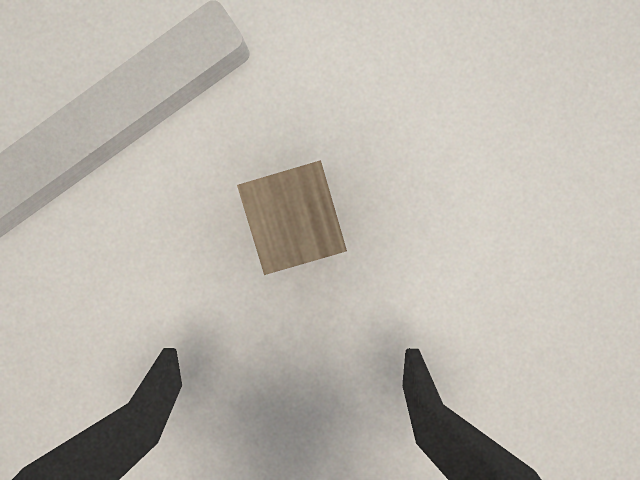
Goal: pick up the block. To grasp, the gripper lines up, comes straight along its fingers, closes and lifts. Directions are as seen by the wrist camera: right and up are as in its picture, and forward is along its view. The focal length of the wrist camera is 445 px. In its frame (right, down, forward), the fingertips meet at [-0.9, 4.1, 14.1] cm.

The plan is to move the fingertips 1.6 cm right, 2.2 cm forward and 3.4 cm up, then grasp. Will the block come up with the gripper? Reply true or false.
false

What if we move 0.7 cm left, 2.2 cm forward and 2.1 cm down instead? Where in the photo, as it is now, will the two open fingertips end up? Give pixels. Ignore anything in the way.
[179, 408] and [373, 408]

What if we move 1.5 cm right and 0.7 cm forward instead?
[232, 362] and [446, 362]

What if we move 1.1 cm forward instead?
[189, 358] and [397, 358]
